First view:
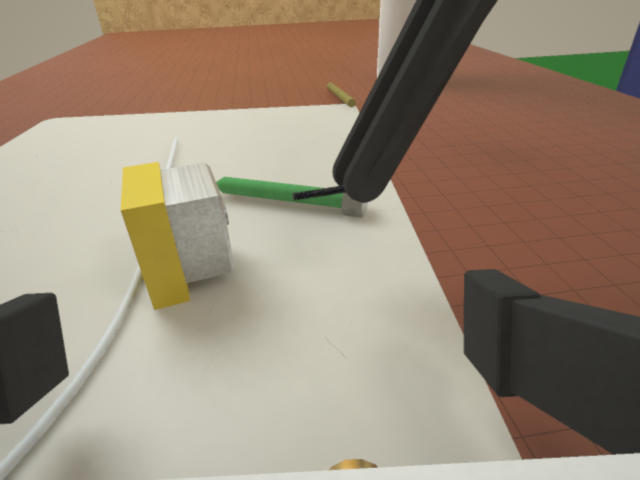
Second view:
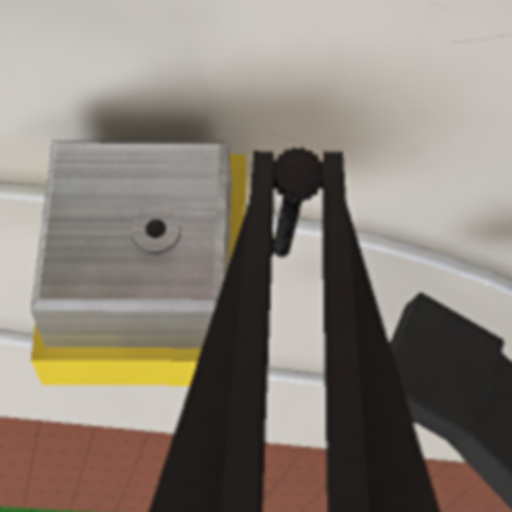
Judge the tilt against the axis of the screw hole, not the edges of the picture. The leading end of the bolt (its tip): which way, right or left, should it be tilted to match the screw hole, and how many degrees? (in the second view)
Right, 6°

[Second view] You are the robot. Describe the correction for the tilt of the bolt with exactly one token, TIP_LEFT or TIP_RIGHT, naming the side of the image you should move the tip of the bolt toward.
TIP_RIGHT

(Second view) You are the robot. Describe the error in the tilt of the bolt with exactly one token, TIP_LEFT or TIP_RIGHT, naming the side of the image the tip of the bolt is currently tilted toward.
TIP_LEFT

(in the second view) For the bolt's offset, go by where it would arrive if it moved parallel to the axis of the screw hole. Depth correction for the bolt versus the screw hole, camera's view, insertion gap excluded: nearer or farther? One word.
farther

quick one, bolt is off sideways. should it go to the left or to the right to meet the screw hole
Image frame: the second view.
to the left

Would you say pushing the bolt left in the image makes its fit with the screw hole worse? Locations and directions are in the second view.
No
